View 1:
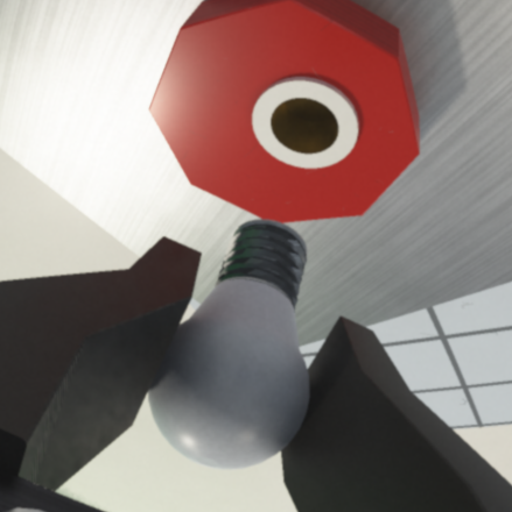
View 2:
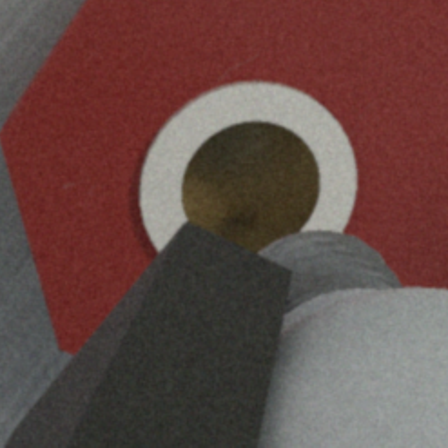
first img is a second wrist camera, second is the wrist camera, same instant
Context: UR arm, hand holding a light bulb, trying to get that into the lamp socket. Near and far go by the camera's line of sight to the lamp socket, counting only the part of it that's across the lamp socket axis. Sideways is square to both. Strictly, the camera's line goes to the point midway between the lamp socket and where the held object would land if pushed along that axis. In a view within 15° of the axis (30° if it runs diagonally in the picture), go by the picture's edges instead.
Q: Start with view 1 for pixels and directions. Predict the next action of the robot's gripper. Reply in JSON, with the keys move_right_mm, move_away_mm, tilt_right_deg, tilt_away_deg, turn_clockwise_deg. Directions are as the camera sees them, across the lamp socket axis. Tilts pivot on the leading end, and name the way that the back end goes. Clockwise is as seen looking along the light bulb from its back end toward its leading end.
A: {"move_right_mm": 0.1, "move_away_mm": -0.2, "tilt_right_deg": 0, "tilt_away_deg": 0, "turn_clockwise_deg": 0}
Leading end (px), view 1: (269, 245)
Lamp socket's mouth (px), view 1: (304, 126)
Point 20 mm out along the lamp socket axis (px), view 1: (288, 182)
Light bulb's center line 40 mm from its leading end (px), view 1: (209, 456)
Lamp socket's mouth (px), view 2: (252, 188)
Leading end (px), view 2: (310, 311)
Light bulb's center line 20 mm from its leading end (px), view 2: (366, 437)
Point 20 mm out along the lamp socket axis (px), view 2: (277, 243)
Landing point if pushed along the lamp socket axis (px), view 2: (254, 186)
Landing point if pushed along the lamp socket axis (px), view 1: (303, 127)
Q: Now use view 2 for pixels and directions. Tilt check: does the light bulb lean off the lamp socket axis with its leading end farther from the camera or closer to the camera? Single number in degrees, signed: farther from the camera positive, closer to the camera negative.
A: 0
